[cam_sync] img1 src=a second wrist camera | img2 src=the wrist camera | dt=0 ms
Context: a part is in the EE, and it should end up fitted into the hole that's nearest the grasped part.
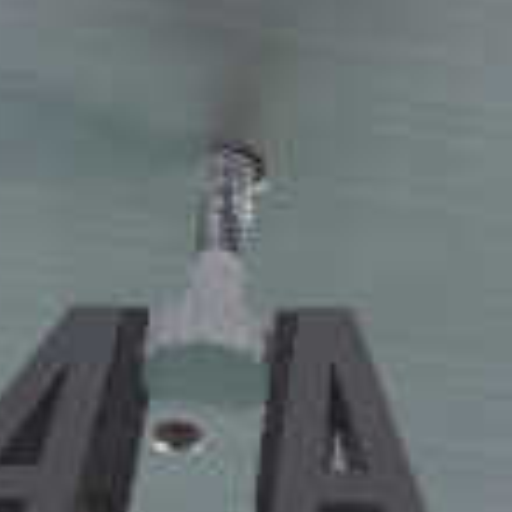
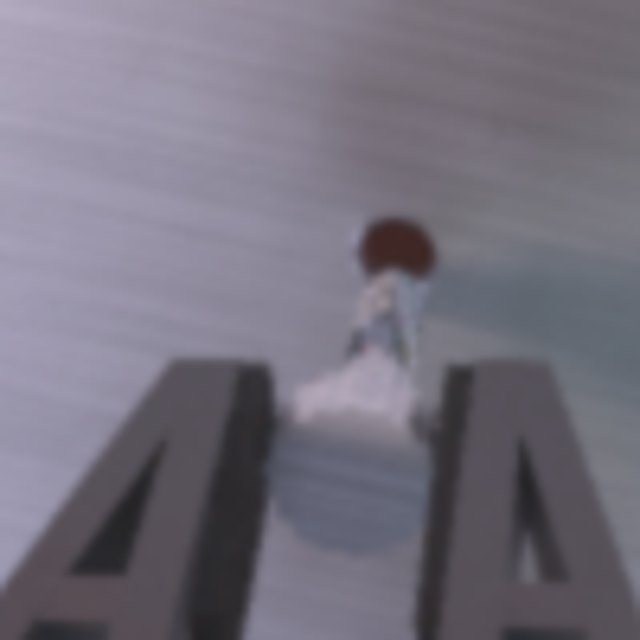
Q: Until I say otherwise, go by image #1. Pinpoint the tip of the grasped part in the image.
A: (229, 168)
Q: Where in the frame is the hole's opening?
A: (234, 171)
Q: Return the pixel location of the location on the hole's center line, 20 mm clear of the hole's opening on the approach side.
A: (220, 372)
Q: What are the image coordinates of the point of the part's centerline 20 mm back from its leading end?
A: (206, 375)
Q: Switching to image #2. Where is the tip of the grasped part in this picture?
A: (395, 299)
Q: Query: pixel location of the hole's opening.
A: (395, 256)
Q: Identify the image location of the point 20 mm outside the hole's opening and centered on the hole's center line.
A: (343, 433)
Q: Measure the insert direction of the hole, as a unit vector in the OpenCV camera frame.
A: [0.05, -0.62, 0.78]
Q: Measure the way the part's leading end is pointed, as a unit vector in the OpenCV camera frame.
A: [0.02, -0.61, 0.79]
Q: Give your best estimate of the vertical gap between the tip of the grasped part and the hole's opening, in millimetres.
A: 1.6 mm
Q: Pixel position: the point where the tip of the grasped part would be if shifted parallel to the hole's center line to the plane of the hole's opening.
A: (399, 286)
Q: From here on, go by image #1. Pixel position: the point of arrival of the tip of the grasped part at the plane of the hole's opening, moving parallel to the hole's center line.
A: (230, 152)
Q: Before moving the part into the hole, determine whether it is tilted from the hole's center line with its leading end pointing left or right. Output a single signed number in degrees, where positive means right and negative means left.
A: 1
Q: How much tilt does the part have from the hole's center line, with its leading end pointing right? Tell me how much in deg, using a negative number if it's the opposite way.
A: 1
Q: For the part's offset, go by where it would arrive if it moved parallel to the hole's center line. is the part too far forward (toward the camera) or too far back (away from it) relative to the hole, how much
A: too far forward, 2.1 mm
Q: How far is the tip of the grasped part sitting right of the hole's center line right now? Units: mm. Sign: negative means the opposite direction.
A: -0.4
